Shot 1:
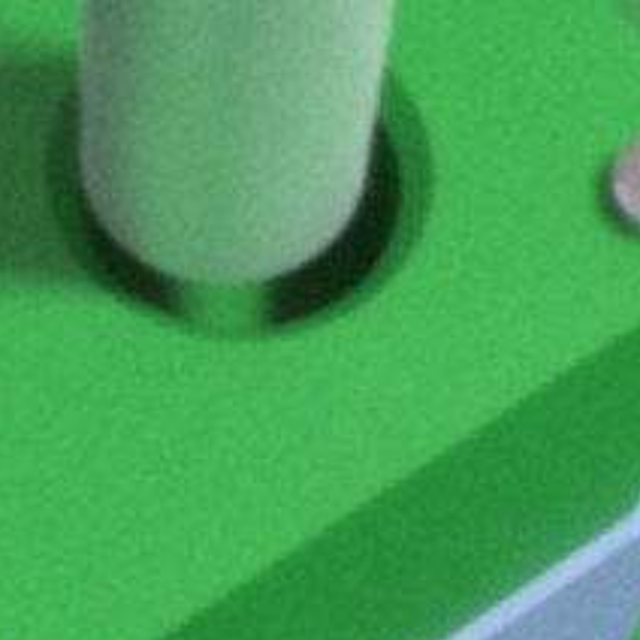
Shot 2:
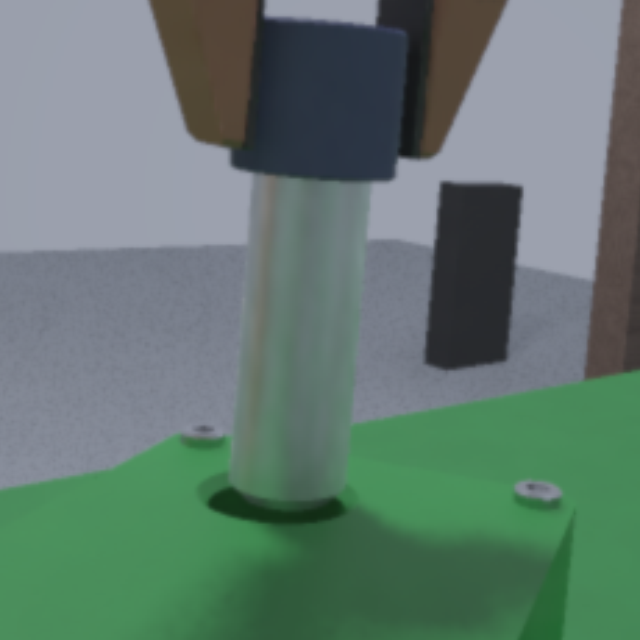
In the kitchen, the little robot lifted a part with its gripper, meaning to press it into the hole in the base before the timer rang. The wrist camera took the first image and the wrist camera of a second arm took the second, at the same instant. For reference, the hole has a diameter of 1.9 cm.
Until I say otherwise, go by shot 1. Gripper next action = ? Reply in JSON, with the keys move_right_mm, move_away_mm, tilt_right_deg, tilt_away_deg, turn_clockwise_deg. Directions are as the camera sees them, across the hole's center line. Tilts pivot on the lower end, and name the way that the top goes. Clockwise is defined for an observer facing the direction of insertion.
{"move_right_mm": 1.0, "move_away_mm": 0.8, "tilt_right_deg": 0, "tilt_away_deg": 0, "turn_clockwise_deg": 0}
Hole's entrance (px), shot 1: (239, 169)
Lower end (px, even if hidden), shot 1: (221, 177)
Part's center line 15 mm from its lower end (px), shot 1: (233, 17)
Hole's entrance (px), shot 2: (278, 493)
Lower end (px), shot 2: (286, 494)
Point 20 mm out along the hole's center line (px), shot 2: (289, 351)
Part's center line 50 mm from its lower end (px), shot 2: (316, 130)
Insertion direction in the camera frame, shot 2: [-0.09, 0.99, 0.08]
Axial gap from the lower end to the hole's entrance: 0.0002 m
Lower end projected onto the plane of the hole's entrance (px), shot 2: (286, 495)
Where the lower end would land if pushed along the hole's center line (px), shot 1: (221, 179)
